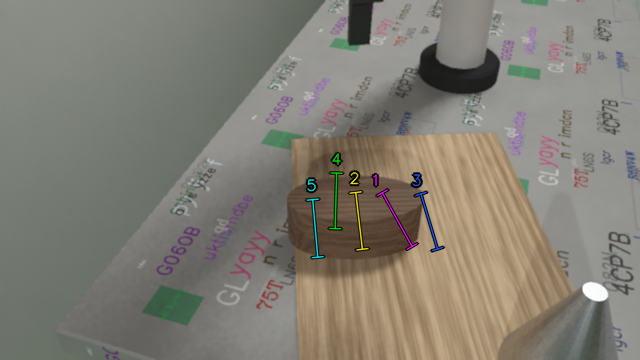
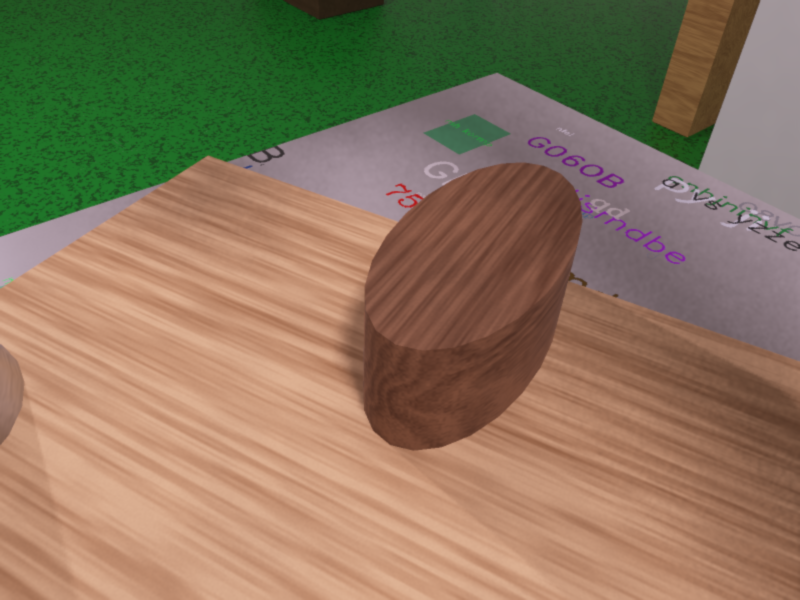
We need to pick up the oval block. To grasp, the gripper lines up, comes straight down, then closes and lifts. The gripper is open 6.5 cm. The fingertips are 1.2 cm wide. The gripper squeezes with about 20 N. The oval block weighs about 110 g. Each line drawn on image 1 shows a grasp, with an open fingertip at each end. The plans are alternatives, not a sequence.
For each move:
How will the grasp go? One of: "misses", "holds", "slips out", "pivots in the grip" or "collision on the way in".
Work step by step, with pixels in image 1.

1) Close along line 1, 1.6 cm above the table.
Open fingertips: (382, 192) and (412, 246)
Way in: clear.
The fingers overlap it by 2.5 cm from their tips.
Width at the pads: 4.5 cm
Once gripped, the pads press on it about 15° from head-on.
Weight: about 110 g
Center of mass: (354, 216), 3.4 cm horizontally from the middle of where it's gripped
The pads can hold that.
Answer: holds

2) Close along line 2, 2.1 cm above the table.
Open fingertips: (355, 192) and (362, 249)
Way in: clear.
The fingers overlap it by 2.0 cm from their tips.
Width at the pads: 5.3 cm
Once gripped, the pads press on it head-on.
Weight: about 110 g
Center of mass: (354, 216), 0.3 cm horizontally from the middle of where it's gripped
The pads can hold that.
Answer: holds
